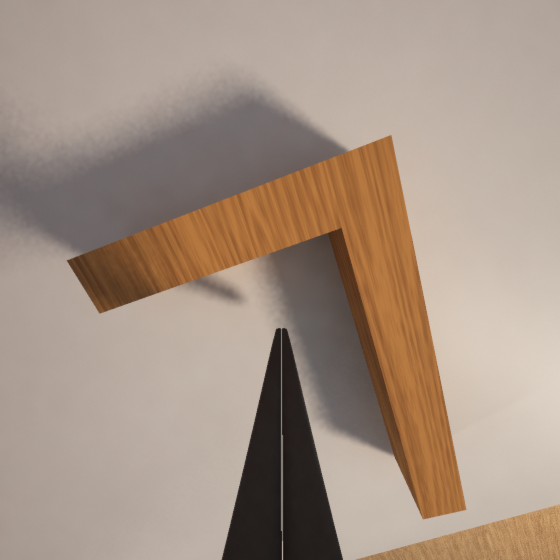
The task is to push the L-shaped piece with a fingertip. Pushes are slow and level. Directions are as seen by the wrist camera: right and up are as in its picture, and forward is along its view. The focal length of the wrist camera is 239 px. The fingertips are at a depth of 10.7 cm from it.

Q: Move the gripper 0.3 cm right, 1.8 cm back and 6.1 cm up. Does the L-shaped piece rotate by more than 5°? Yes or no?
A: Yes
